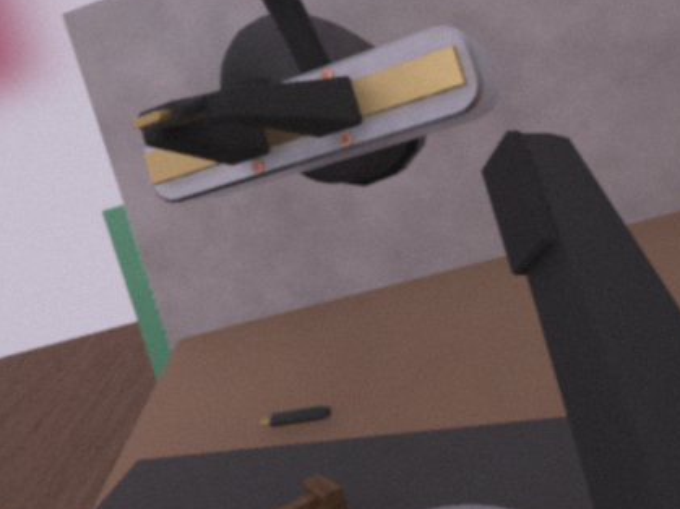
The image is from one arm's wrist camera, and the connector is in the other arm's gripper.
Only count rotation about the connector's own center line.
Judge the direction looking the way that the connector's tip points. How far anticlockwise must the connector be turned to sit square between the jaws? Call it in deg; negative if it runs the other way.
0
